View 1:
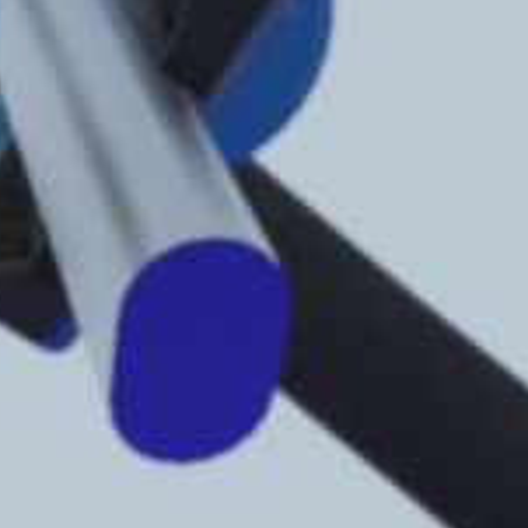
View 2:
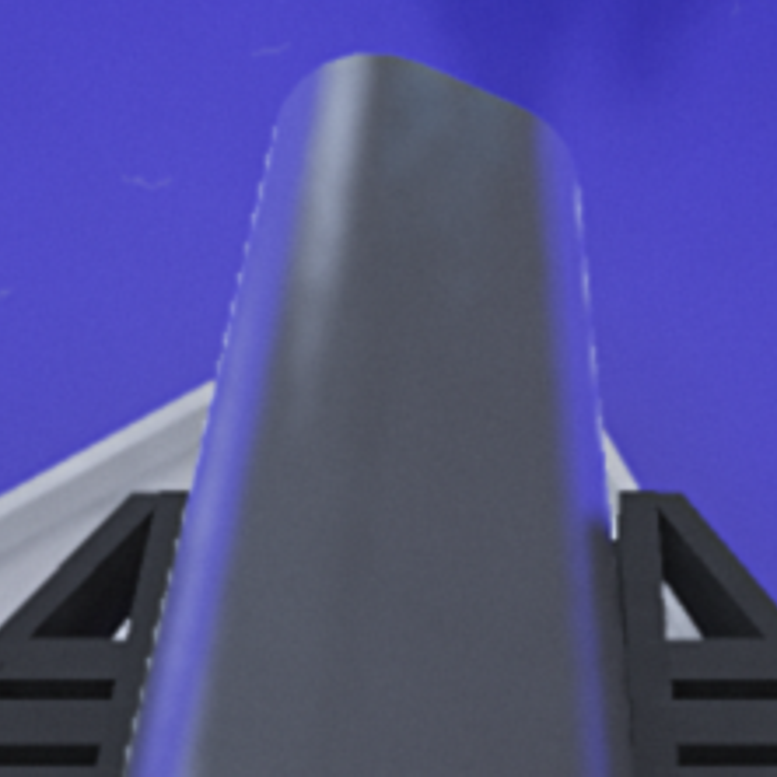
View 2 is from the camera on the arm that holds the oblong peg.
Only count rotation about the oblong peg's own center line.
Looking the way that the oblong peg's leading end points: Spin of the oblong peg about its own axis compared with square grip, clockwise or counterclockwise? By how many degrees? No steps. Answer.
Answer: clockwise, 27 degrees

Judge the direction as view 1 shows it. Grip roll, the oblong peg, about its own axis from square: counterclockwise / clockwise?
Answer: counterclockwise

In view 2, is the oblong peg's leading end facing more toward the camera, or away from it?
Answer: away
